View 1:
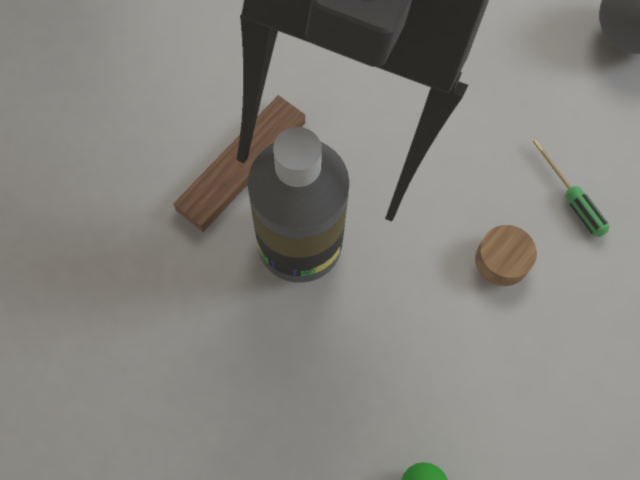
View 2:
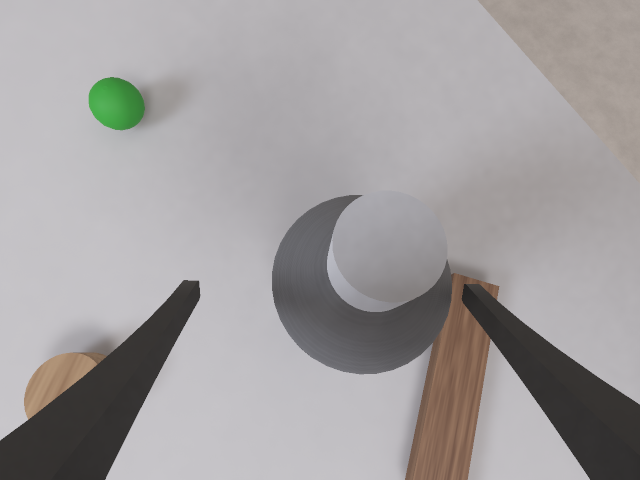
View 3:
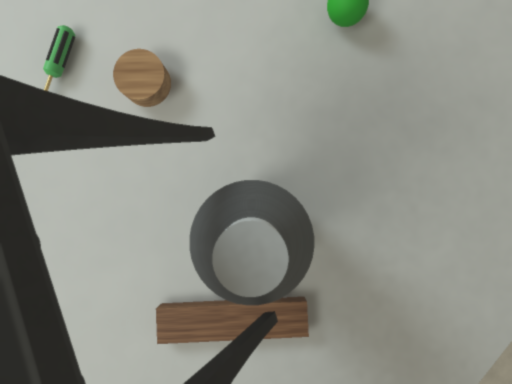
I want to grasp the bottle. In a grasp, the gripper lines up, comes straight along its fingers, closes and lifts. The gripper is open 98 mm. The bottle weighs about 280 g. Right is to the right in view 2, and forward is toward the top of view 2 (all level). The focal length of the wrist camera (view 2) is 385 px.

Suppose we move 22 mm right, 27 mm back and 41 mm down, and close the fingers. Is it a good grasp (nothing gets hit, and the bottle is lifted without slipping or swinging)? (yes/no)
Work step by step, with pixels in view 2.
Open fingertips: [267, 363] and [481, 364]
Their height above the table: 60 mm
Way in: clear.
The fingers overlap it by 9 mm from their tips.
They meet a corner or a slope.
That's too steep for friction to hold.
Answer: no

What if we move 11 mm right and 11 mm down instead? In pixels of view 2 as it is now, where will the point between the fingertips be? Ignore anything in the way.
[358, 294]

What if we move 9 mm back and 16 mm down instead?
[330, 319]

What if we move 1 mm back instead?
[332, 293]

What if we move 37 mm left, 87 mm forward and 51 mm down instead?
[258, 147]
